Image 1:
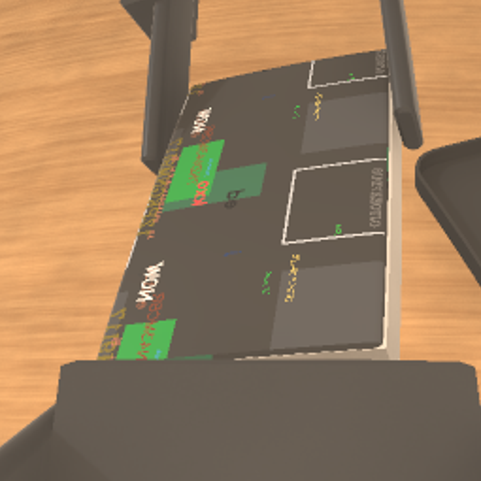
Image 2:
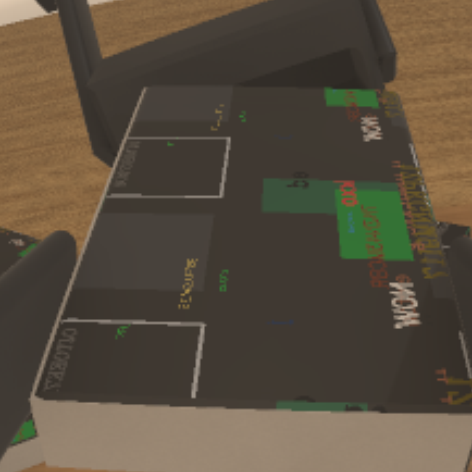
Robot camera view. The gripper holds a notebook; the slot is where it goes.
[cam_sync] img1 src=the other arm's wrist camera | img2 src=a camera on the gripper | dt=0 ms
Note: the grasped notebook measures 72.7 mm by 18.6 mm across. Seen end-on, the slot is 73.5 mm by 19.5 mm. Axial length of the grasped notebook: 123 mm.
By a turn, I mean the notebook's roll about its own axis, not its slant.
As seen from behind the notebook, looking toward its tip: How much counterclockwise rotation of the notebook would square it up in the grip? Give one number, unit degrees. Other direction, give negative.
0
